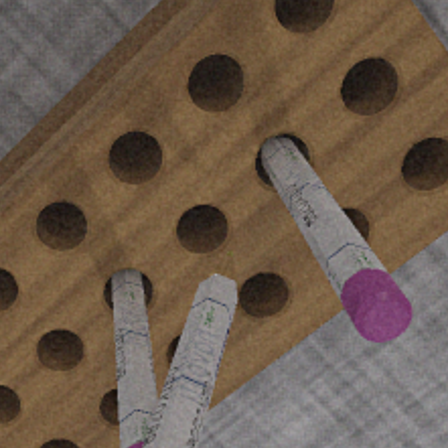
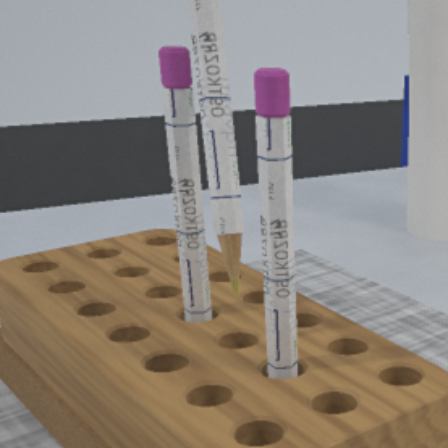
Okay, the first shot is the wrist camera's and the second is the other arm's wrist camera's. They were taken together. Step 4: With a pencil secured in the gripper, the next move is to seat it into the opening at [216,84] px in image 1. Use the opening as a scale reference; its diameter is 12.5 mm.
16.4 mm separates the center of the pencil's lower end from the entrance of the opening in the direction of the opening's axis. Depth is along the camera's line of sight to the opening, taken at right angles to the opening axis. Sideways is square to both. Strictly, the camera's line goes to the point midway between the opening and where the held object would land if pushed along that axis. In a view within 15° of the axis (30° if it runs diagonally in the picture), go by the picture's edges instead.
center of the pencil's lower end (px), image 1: (231, 251)
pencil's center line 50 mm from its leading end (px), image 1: (190, 381)
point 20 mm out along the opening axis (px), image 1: (229, 106)
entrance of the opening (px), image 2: (347, 344)
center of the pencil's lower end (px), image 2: (236, 294)
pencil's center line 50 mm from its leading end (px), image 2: (216, 116)
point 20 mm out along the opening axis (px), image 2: (348, 283)
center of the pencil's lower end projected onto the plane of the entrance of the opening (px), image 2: (239, 344)
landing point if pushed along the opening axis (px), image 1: (221, 225)

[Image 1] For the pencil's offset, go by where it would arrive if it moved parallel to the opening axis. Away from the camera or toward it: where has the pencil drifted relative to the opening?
Away from it

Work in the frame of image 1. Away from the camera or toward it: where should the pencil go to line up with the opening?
Toward it

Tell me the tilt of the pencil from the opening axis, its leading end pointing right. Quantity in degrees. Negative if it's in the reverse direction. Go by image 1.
17

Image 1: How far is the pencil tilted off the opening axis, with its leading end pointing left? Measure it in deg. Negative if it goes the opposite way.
-17
